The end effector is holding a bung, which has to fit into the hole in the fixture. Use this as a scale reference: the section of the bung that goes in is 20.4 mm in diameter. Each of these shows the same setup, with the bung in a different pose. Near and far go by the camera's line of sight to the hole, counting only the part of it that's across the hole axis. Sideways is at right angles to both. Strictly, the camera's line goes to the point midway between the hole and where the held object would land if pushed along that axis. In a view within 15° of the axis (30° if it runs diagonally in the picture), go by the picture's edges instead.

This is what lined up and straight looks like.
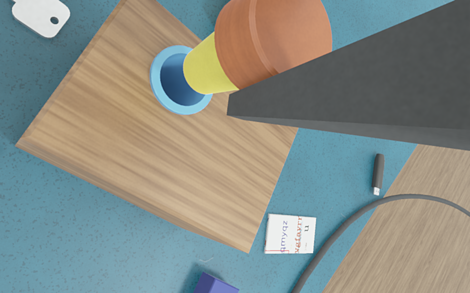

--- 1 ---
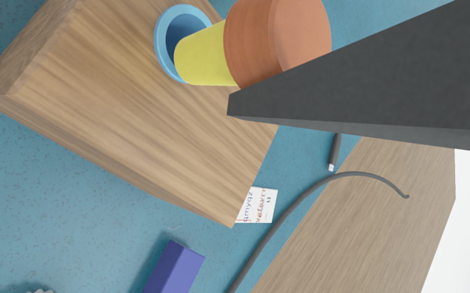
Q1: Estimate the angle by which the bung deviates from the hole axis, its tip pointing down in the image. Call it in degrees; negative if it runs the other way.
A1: +3

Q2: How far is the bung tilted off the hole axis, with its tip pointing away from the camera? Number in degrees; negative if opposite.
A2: -1

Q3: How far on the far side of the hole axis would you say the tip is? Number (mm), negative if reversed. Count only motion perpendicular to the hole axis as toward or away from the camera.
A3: -2.8
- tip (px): (193, 61)
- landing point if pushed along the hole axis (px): (187, 61)
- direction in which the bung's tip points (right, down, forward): [-0.72, -0.06, 0.69]
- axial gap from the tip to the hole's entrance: 3.8 mm

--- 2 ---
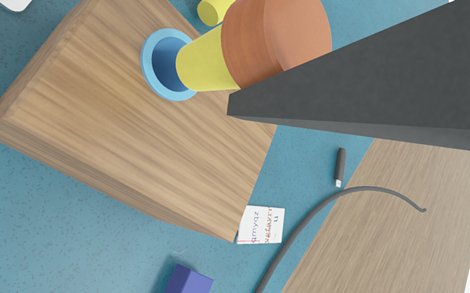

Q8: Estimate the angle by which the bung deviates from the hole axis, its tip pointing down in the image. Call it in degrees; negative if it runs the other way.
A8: 0

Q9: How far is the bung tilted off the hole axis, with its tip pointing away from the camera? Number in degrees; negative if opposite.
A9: 0

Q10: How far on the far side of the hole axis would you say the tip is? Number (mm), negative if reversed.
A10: -2.1
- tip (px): (195, 67)
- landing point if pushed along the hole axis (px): (174, 74)
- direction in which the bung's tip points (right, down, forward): [-0.69, 0.01, 0.73]
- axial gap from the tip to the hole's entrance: 13.3 mm

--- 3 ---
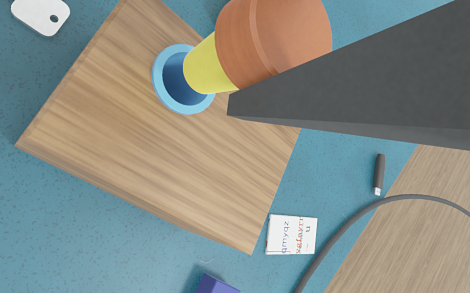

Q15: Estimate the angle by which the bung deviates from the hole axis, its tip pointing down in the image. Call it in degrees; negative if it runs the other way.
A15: 0

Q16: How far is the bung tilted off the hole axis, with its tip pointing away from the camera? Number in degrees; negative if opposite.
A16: 0
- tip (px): (203, 71)
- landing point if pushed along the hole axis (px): (187, 78)
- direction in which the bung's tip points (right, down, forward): [-0.58, 0.04, 0.81]
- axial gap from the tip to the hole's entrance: 12.7 mm

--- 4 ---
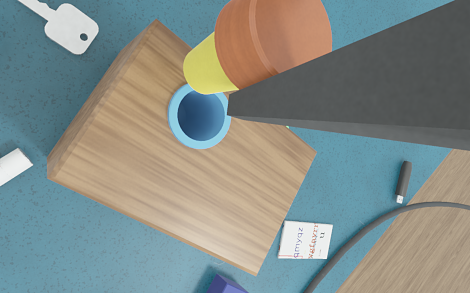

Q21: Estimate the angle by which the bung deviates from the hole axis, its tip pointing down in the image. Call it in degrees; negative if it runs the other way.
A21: +5

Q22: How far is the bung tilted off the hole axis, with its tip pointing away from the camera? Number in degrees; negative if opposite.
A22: -7

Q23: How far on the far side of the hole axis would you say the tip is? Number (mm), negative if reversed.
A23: -2.2
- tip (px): (204, 71)
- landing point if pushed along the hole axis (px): (190, 75)
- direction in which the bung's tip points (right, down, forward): [-0.58, 0.04, 0.81]
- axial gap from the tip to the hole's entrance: 13.3 mm

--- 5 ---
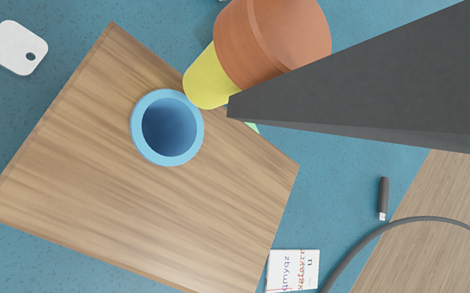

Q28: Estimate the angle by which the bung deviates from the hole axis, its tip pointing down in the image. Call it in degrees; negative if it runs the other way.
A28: +7

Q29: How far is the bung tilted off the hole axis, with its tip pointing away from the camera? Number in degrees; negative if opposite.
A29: -3

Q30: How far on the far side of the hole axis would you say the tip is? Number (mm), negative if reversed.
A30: +14.5
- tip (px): (203, 87)
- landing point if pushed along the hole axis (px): (194, 90)
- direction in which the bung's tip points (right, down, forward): [-0.57, 0.20, 0.79]
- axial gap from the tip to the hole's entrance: 6.7 mm

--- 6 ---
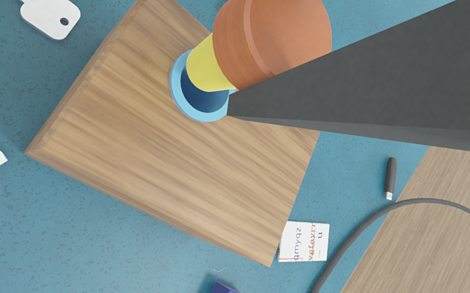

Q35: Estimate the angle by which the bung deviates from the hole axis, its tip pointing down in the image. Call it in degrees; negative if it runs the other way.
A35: 0

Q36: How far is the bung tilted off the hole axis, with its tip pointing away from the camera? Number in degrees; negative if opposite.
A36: +3
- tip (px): (207, 68)
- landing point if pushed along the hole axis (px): (202, 71)
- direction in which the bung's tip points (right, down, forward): [-0.54, 0.01, 0.84]
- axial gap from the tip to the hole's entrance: 3.9 mm

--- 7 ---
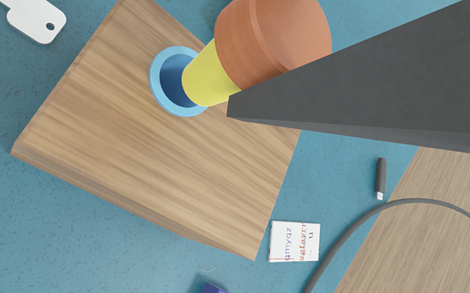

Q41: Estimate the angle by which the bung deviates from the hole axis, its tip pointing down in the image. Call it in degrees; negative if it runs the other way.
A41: +4

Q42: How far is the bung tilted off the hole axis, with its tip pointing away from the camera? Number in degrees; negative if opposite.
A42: -3
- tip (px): (202, 84)
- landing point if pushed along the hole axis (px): (187, 91)
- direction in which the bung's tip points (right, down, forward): [-0.59, 0.17, 0.79]
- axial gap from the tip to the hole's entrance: 12.0 mm
